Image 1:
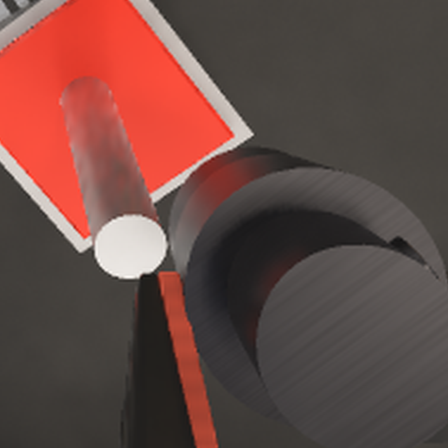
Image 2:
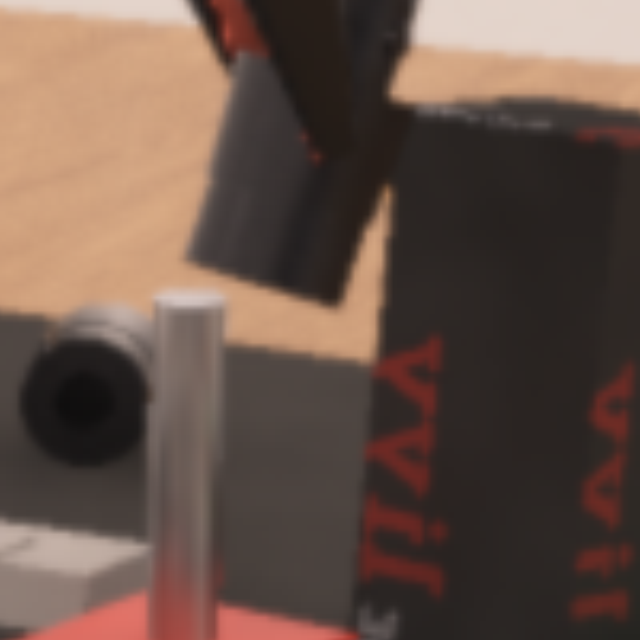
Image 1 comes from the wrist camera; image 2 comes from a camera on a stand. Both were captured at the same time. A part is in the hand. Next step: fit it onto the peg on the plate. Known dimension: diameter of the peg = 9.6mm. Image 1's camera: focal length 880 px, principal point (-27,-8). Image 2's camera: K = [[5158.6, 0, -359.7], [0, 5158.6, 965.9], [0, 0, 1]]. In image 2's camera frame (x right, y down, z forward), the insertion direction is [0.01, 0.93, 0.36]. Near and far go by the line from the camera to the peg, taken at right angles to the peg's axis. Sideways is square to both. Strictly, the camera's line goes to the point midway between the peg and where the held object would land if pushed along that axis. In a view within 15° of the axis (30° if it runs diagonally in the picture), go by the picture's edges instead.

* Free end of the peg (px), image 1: (130,247)
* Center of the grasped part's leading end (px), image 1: (255,233)
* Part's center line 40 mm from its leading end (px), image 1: (355,341)
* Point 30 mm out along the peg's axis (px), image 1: (181,417)
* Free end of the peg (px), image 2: (190,298)
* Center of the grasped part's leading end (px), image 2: (260,286)
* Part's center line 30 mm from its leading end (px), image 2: (333,62)
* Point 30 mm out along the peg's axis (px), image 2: (195,73)
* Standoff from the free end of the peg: 5 mm
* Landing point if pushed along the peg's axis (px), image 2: (259,321)
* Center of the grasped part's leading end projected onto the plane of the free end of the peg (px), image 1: (244,213)
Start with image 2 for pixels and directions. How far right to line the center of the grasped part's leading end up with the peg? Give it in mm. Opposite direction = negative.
-9
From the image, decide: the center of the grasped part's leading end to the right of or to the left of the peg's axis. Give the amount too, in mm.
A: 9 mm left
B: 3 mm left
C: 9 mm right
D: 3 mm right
C
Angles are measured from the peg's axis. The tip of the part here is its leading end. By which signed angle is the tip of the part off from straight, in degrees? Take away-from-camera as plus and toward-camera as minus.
-13°
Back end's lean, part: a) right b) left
a
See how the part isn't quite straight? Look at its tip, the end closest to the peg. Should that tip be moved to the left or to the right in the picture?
Right
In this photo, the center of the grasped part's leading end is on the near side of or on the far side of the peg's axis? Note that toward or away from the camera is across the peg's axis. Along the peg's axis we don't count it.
Near side
